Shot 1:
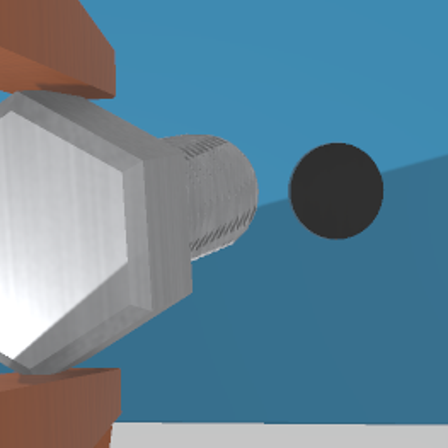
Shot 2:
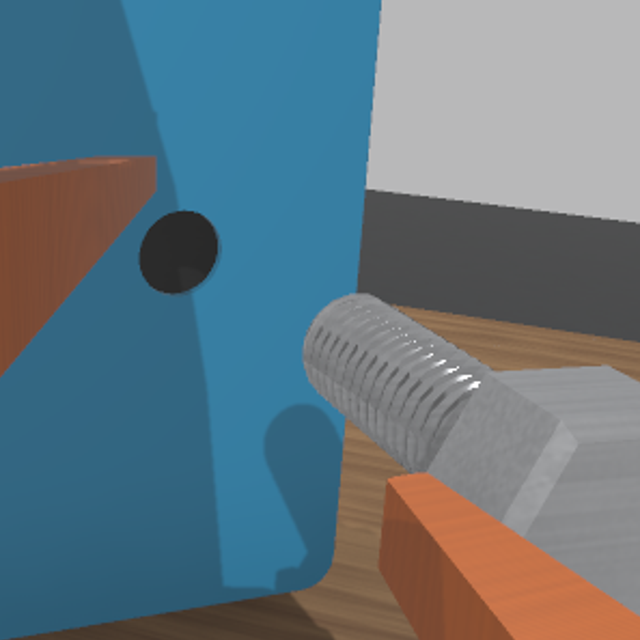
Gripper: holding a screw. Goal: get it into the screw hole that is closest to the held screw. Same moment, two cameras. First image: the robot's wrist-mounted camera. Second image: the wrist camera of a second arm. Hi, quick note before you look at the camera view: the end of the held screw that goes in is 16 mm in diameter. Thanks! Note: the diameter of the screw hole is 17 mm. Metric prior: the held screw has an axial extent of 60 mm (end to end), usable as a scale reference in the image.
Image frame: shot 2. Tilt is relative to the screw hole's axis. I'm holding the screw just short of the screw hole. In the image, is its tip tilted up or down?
Down

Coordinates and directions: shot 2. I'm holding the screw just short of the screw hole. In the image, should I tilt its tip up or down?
Up

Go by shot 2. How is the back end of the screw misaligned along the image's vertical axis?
Tilted up

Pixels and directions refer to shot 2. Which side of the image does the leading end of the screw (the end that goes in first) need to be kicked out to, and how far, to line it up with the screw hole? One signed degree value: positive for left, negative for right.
5°

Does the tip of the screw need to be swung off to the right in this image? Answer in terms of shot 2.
No.

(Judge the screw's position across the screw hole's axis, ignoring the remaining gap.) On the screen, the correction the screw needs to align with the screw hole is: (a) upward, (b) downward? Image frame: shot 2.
(b) downward
